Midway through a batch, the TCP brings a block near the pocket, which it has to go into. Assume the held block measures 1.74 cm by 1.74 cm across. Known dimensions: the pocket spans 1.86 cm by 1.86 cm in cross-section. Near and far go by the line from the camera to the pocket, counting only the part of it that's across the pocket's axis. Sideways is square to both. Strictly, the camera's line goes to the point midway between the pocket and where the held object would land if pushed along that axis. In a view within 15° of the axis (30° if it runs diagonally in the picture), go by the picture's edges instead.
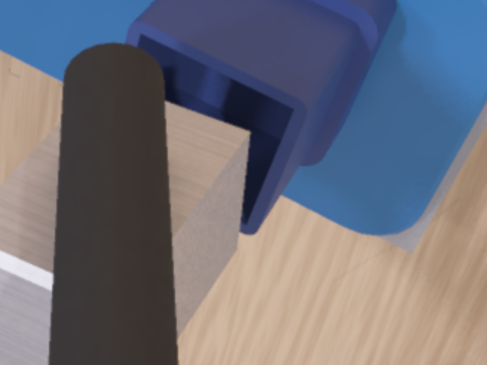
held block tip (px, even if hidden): (174, 160)
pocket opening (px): (195, 132)
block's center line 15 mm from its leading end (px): (105, 248)
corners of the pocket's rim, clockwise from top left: (140, 33), (294, 109), (246, 225), (108, 153)
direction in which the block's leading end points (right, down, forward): [0.50, -0.58, 0.64]
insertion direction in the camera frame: [0.47, -0.55, 0.69]
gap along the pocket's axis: 5.6 mm

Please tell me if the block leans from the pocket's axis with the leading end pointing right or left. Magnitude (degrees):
0°

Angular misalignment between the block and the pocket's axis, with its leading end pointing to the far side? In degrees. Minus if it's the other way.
-4

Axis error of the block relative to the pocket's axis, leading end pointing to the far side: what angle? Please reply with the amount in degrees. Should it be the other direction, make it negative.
-4

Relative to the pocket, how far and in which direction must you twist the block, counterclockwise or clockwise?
Twist it 11° clockwise.
